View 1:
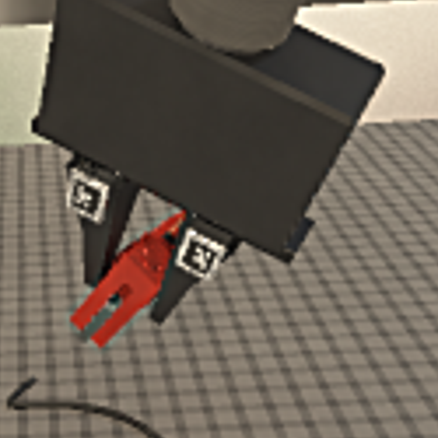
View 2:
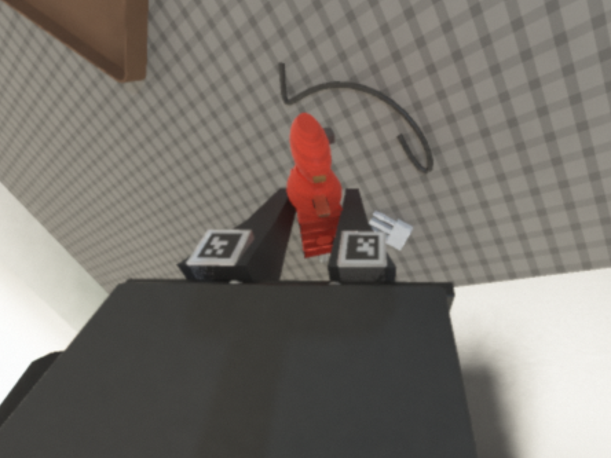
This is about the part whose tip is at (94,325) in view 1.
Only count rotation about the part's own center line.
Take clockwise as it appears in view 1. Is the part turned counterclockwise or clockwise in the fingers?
clockwise
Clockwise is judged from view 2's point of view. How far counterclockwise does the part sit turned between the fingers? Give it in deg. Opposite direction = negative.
19
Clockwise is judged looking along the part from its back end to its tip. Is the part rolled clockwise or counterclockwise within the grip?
counterclockwise
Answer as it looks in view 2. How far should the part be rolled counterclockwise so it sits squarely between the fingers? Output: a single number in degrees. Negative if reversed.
-19
